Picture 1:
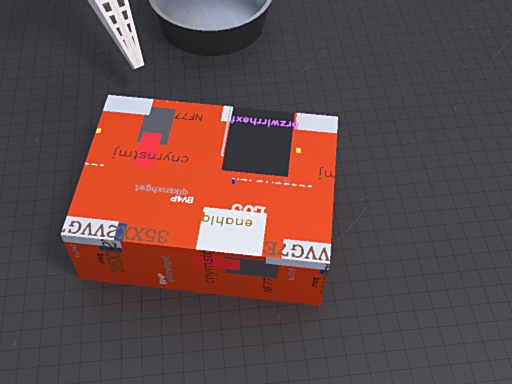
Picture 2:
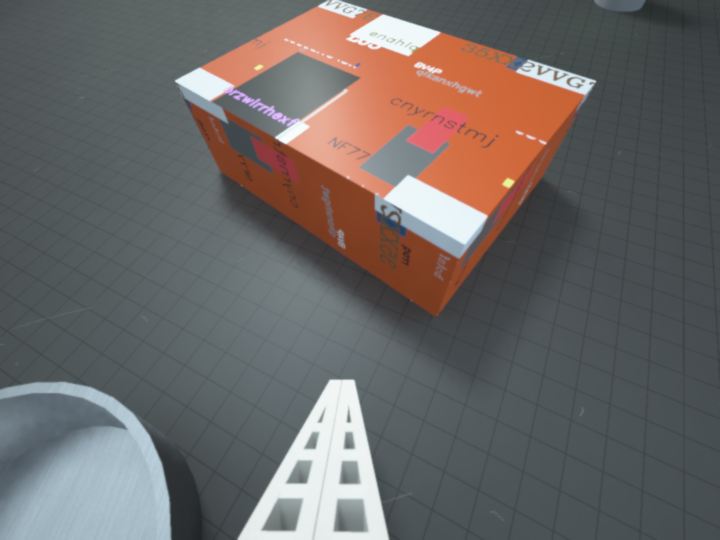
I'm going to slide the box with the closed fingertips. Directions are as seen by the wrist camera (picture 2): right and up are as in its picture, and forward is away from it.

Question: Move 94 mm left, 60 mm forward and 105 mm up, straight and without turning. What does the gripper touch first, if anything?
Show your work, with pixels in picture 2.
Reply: Path of the gripper's tip: (342, 389) to (165, 142)
Height above the table: 33 mm to 41 mm
Nothing is in the way.
Answer: Nothing

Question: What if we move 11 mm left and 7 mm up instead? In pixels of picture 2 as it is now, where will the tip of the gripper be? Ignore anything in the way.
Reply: (309, 368)

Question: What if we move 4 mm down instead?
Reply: (342, 402)

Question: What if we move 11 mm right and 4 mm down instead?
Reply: (375, 401)

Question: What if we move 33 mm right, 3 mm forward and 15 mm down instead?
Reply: (440, 431)
